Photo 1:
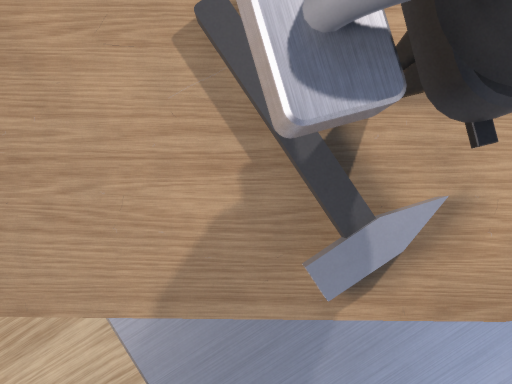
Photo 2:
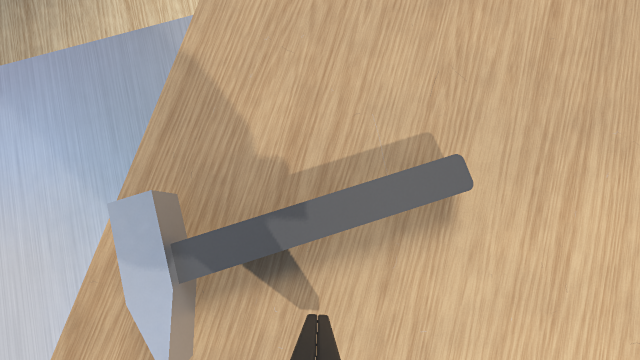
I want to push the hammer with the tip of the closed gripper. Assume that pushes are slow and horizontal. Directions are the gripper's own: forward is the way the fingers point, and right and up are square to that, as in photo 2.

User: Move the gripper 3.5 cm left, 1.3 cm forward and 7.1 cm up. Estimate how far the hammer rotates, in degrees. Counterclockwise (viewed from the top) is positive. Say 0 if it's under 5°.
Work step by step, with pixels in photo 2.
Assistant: The push goes from (317, 319) to (264, 187).
In photo 2, it goes mostly up.
The center of mass is at (177, 257). Projected to the push's height, it's at (181, 256).
The push's line passes right of the center of mass.
Pushing up, right of the center of mass, turns it counterclockwise.
Answer: 32

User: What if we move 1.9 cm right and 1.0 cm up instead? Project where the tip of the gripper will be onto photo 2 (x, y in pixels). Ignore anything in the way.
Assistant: (353, 303)

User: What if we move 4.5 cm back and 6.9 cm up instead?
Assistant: (322, 208)

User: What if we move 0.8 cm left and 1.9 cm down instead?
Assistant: (301, 352)
